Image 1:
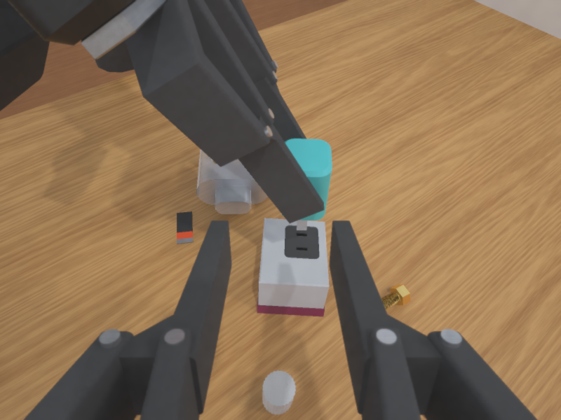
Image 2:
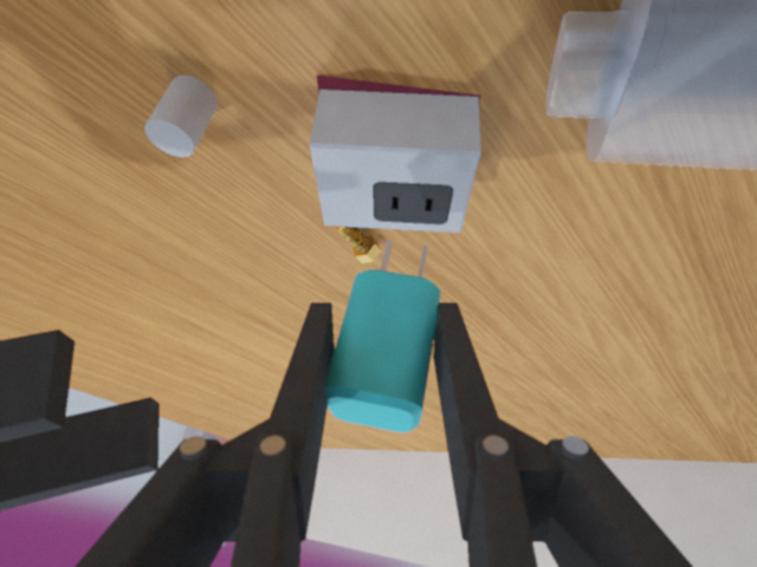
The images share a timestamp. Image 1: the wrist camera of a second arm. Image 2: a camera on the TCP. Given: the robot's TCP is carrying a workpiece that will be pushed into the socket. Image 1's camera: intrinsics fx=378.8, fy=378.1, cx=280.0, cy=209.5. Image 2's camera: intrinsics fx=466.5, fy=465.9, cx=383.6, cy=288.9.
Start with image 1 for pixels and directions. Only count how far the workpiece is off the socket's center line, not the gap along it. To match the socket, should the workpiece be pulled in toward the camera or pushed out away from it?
Pushed out
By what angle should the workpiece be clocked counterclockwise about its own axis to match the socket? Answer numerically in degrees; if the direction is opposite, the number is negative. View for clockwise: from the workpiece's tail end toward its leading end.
0.0
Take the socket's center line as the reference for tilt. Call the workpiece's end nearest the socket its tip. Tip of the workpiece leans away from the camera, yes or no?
Yes
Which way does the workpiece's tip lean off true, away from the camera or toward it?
Away
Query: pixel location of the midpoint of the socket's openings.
(301, 241)
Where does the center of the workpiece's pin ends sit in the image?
(301, 221)
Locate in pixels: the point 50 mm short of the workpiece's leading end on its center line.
(305, 168)
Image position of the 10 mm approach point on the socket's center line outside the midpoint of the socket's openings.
(303, 231)
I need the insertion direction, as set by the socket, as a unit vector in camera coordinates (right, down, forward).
[-0.05, 0.70, 0.71]
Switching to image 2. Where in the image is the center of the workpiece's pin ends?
(407, 247)
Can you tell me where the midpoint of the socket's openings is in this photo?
(411, 204)
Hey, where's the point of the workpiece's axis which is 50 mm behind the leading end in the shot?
(378, 380)
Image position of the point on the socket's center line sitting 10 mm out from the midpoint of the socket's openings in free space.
(410, 225)
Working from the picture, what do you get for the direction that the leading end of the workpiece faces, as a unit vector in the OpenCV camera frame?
[0.20, -0.83, 0.52]
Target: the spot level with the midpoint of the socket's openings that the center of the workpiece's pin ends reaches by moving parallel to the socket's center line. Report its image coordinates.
(409, 200)
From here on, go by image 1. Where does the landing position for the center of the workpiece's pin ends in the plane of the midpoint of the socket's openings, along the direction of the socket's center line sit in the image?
(298, 242)
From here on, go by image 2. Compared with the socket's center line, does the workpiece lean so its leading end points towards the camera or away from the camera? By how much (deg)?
Away, 3.1°
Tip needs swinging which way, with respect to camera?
Toward the camera.
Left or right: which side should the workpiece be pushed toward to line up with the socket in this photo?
right
